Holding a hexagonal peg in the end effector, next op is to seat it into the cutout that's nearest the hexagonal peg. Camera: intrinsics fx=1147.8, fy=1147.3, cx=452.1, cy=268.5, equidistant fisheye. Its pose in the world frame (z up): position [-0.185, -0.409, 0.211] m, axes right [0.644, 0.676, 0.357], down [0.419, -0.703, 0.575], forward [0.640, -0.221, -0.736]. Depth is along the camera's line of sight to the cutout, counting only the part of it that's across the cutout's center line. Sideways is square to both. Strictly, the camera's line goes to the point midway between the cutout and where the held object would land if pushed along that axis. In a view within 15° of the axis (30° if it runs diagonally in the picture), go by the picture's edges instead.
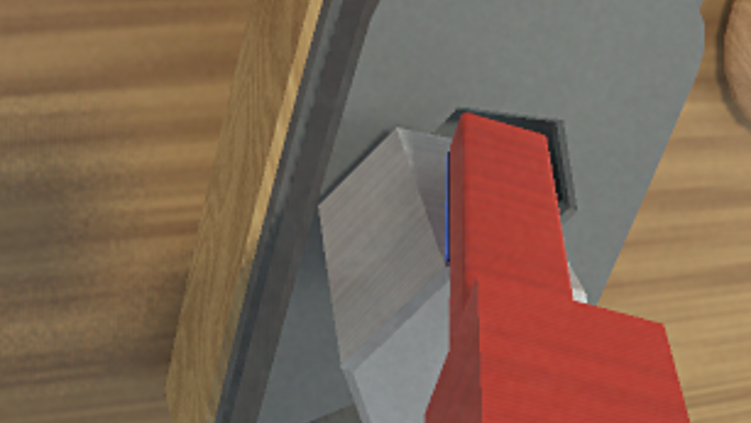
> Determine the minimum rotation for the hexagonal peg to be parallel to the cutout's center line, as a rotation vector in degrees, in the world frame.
[0, 16, 0]

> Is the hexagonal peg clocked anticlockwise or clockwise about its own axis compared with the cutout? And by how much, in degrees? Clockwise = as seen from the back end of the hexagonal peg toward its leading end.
0 degrees

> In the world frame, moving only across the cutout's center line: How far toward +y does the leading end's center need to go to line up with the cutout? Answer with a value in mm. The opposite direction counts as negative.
6

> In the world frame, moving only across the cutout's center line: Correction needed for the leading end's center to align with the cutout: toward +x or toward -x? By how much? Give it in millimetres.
+x, 12 mm

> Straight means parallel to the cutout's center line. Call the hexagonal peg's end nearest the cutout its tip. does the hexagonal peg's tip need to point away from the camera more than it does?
no

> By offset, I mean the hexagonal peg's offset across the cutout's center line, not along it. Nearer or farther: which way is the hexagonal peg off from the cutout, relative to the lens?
Nearer

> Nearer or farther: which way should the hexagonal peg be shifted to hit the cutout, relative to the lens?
Farther

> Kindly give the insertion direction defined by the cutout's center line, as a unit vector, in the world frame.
[0.00, 0.00, -1.00]

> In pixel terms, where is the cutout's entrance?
[479, 203]

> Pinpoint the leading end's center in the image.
[424, 223]

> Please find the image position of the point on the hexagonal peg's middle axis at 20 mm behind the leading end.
[442, 276]

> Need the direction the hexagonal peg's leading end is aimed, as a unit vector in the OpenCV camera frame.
[-0.16, -0.44, 0.88]

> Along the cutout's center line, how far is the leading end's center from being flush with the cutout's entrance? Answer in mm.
8 mm

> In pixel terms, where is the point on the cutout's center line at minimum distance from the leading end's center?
[496, 228]

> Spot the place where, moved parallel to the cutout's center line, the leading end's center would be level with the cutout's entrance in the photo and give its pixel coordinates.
[408, 197]
